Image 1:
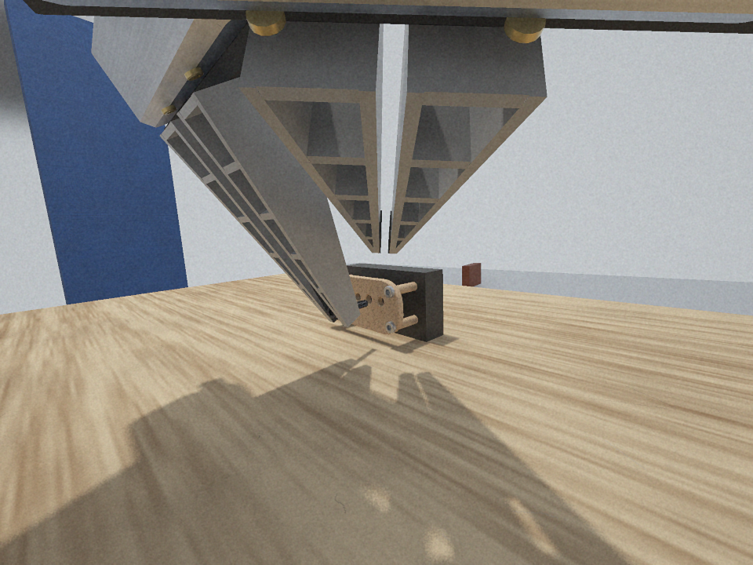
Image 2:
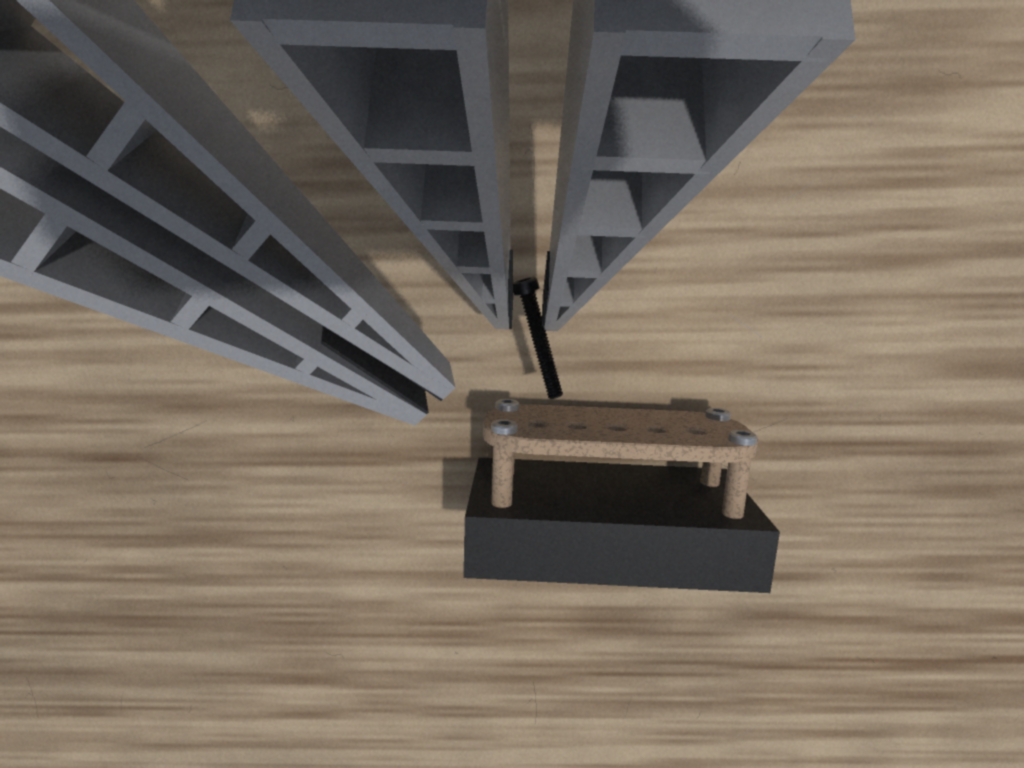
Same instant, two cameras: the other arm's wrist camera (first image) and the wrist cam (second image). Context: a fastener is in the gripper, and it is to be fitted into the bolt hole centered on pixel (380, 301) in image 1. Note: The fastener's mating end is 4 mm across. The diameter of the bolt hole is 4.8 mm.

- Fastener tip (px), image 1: x=365, y=303
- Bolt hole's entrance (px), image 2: x=537, y=423
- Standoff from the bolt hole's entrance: 7 mm
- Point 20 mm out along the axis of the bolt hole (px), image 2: x=541, y=344
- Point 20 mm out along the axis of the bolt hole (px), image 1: x=351, y=308
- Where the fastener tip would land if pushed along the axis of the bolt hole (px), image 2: x=554, y=424
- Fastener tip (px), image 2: x=555, y=395
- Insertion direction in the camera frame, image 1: [0.74, -0.14, 0.66]
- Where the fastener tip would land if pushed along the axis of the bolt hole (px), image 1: x=375, y=300
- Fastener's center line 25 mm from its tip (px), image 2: x=529, y=299

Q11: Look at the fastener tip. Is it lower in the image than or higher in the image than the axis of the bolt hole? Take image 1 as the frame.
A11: Higher

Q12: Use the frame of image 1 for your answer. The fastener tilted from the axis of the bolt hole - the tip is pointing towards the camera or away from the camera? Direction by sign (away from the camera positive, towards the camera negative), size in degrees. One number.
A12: 18.4

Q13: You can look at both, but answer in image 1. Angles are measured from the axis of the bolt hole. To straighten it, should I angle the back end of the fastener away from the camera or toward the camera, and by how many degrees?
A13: Away from the camera, 18.4 degrees
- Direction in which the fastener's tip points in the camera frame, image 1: [0.50, -0.08, 0.86]

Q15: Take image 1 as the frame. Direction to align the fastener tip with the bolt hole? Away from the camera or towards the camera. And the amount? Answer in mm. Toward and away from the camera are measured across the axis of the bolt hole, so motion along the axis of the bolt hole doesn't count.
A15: Towards, 4 mm
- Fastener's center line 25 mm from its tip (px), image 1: x=337, y=310
